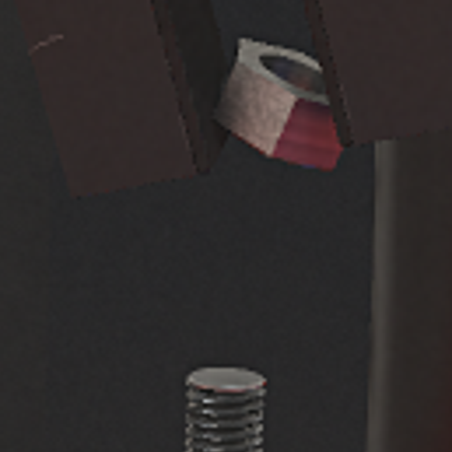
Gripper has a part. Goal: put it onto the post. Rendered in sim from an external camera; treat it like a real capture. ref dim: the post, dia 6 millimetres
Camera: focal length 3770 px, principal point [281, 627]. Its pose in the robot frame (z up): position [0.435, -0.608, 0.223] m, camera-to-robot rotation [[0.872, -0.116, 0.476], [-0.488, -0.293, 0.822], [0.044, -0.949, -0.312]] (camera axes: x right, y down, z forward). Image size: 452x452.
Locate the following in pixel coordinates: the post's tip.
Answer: [226, 376]
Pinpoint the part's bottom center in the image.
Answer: [272, 136]
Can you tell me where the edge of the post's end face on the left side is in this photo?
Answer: [187, 375]
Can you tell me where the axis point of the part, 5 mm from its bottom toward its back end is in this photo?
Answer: [299, 75]
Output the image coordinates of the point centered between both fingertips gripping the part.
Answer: [289, 131]
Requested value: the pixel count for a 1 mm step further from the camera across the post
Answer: 3.3
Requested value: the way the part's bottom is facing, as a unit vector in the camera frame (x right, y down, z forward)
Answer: [-0.39, 0.83, 0.40]
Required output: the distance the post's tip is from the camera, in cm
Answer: 28.6 cm
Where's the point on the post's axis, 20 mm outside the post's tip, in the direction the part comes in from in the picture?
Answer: [236, 114]
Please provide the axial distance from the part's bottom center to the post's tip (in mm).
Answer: 18.8
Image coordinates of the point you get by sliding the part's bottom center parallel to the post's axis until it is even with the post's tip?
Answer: [261, 383]
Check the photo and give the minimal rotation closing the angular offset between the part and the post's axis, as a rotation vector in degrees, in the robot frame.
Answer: [-16, -14, 0]
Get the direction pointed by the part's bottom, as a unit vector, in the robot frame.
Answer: [-0.24, 0.28, -0.93]
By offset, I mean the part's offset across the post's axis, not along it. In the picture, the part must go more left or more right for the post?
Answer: More left
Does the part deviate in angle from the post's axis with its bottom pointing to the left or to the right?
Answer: Left
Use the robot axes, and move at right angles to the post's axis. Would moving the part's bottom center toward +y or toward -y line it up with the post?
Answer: +y
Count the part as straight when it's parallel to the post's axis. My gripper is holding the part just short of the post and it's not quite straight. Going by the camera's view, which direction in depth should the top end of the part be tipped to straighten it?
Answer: Away from the camera
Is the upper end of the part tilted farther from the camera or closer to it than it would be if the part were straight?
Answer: closer
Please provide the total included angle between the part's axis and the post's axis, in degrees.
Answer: 22
